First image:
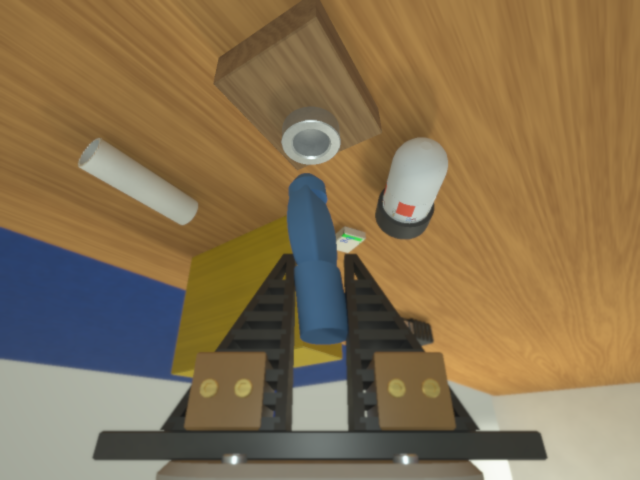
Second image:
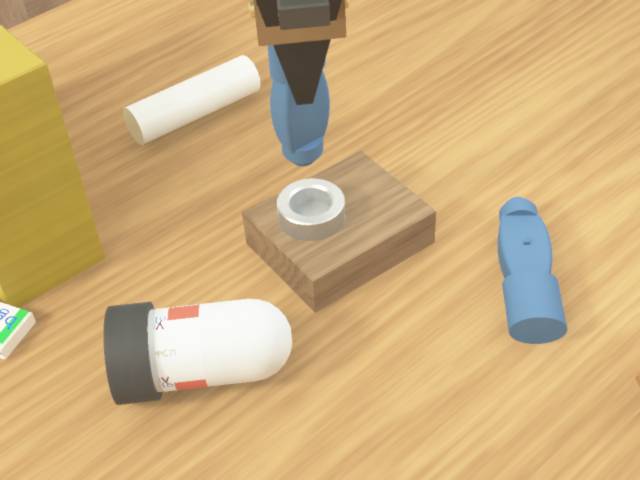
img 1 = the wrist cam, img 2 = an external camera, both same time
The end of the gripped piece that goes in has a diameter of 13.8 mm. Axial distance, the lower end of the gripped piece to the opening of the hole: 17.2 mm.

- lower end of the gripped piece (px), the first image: (305, 180)
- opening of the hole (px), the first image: (311, 144)
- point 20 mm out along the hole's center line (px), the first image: (311, 183)
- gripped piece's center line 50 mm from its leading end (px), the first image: (322, 305)
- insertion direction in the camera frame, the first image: [-0.03, -0.86, 0.51]
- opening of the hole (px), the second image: (310, 200)
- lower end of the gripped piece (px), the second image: (303, 157)
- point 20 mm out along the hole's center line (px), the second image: (307, 155)
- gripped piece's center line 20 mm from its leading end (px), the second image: (300, 113)
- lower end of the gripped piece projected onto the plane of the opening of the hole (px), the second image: (306, 196)
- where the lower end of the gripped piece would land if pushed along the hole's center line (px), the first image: (305, 147)

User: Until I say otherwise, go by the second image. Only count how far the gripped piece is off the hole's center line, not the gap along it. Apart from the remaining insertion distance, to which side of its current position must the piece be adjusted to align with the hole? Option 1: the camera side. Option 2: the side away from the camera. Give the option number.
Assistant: 1

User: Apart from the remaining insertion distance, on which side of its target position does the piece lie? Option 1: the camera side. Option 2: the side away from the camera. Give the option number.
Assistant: 2

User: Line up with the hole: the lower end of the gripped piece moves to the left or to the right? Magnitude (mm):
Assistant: right, 1.4 mm

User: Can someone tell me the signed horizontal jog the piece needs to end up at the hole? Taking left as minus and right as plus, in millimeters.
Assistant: +1.4 mm

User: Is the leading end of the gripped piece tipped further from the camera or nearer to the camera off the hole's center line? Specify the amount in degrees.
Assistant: further, 5 degrees

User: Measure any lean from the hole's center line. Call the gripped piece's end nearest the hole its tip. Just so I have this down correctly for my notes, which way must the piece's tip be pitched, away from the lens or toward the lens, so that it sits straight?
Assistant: Toward
